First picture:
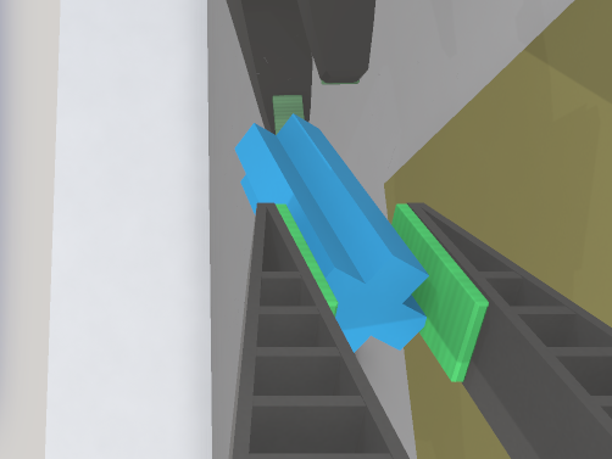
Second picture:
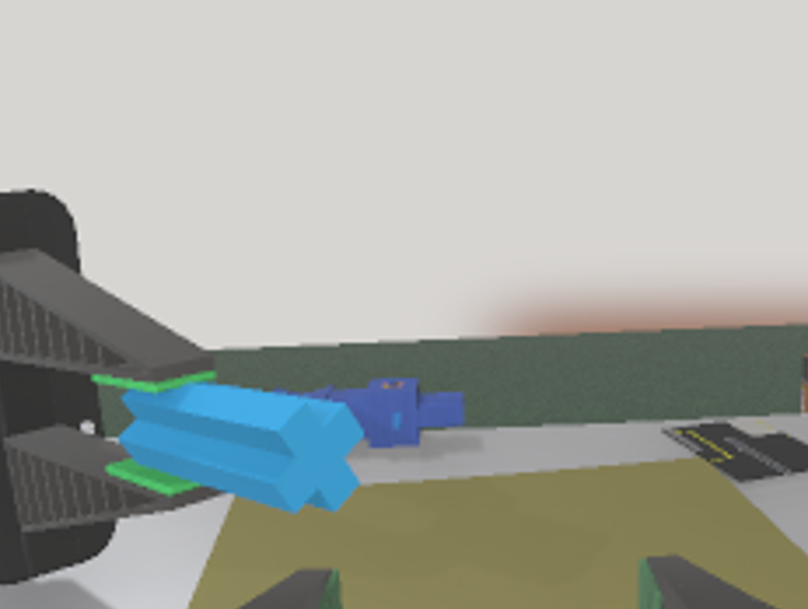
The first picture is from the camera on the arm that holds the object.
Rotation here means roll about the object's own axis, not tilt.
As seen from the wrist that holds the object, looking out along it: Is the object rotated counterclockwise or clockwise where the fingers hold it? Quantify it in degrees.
30.2 deg clockwise
